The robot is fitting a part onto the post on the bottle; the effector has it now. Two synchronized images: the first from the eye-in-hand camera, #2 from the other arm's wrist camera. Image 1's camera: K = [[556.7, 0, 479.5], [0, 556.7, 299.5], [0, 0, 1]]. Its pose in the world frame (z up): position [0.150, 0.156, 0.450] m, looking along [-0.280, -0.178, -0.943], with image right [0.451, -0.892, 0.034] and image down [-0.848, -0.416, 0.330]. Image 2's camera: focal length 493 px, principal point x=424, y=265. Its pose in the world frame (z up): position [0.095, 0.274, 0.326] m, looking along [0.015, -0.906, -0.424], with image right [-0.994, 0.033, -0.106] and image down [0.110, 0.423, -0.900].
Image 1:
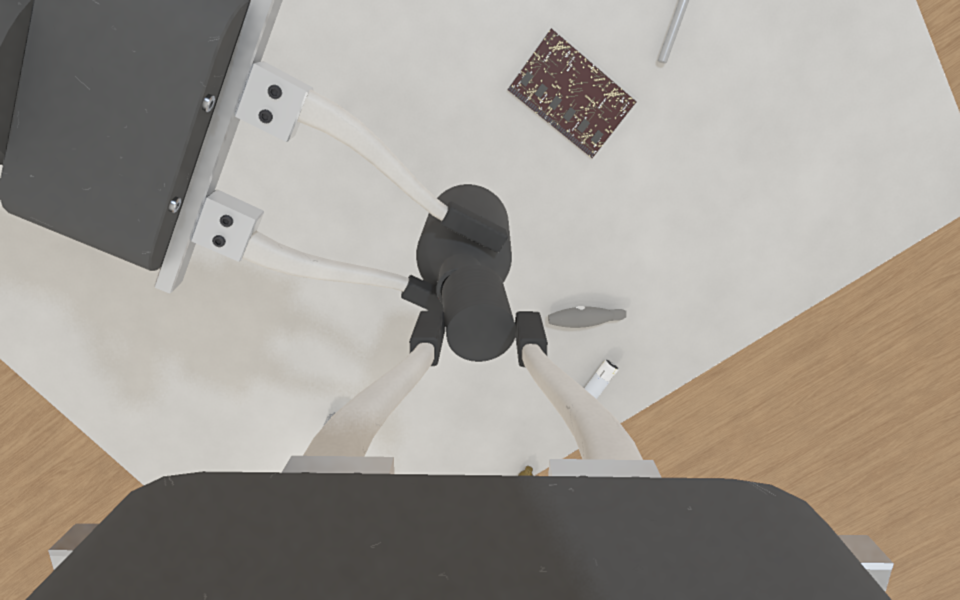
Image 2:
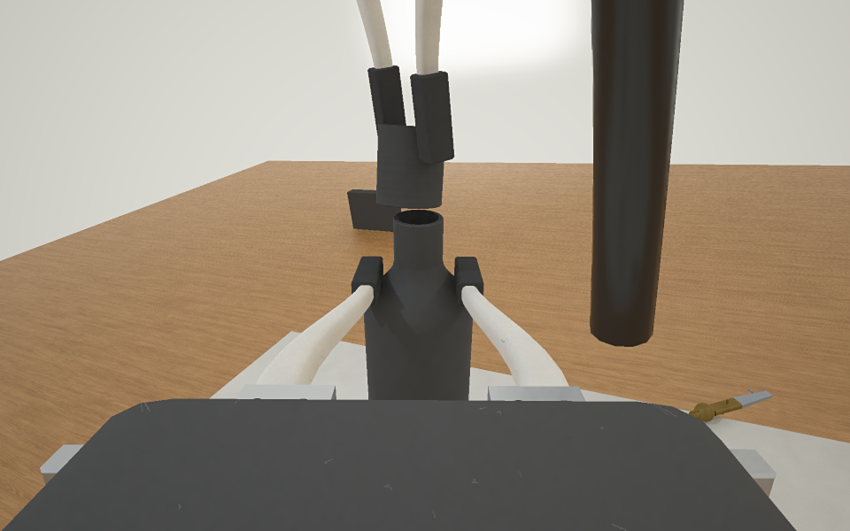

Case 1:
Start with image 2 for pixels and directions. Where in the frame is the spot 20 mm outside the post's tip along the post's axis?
x=418, y=152
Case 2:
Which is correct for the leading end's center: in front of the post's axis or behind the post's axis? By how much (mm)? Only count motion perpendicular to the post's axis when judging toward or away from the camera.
3.7 mm behind
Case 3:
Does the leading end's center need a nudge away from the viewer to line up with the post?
no
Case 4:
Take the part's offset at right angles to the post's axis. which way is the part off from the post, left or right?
left
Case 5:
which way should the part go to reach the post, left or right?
right
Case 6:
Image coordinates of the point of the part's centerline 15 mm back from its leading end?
x=411, y=154
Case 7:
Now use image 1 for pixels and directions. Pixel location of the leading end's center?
x=473, y=292
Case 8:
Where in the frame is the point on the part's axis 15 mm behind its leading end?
x=478, y=317
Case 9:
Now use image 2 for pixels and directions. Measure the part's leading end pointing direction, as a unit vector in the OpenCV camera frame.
[-0.05, 0.96, 0.26]
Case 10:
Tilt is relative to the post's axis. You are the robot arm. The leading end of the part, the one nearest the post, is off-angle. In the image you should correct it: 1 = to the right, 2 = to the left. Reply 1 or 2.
1
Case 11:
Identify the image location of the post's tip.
x=418, y=217
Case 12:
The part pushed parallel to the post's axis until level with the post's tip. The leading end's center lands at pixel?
x=408, y=213
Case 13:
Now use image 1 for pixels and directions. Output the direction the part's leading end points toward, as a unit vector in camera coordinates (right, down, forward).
[-0.11, -0.53, 0.84]
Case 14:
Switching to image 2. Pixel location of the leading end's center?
x=408, y=203
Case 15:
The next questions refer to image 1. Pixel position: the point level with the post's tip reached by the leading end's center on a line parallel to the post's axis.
x=473, y=288
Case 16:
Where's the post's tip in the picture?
x=459, y=290
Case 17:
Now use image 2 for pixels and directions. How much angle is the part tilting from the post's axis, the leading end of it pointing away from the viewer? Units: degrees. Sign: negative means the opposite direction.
-10
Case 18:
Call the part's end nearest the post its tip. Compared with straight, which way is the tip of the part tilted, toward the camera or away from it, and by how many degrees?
Toward the camera, 10°
